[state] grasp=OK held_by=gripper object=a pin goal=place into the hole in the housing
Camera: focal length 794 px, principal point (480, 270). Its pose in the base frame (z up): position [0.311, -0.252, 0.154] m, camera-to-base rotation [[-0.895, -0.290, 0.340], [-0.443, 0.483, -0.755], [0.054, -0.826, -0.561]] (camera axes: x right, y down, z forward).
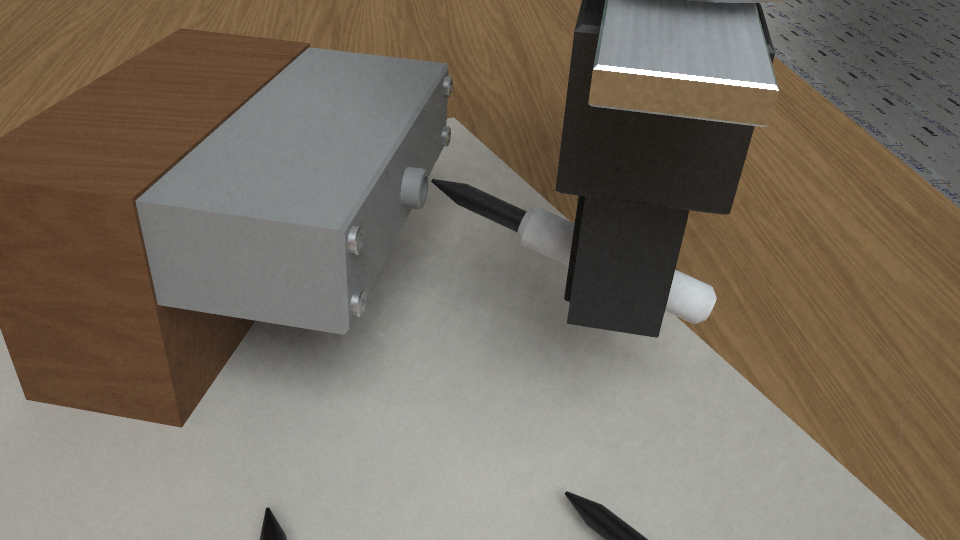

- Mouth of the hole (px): (424, 189)
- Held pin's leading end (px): (432, 180)
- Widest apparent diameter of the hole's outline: 27 px
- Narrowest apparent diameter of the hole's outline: 6 px
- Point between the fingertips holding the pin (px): (616, 276)
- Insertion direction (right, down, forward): [-0.98, -0.14, 0.12]
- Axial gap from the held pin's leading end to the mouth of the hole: 3 mm
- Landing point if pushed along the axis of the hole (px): (420, 178)

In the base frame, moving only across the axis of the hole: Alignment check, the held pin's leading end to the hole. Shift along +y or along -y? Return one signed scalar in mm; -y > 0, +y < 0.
4

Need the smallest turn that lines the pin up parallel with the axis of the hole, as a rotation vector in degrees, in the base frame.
[-3, 12, 12]

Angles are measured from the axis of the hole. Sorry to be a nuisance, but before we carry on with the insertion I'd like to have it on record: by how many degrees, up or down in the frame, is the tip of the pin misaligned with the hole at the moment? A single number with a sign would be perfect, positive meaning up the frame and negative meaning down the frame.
+16°

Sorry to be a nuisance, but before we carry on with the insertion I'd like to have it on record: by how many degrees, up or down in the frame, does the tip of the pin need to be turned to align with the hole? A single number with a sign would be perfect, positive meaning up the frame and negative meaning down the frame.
-16°

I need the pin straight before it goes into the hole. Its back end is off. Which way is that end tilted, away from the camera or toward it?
Toward the camera.

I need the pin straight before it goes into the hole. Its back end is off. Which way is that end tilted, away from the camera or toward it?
Toward the camera.

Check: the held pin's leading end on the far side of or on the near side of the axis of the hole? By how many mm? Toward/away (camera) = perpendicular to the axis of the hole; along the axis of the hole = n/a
7 mm to the near side

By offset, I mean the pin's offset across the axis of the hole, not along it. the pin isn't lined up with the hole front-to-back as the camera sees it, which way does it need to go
back, away from the camera

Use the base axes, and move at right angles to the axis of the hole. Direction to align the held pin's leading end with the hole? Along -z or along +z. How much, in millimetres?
6 mm -z

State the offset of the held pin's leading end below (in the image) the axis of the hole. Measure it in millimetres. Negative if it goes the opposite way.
-3

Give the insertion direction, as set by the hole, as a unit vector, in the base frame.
[0.96, 0.28, 0.00]
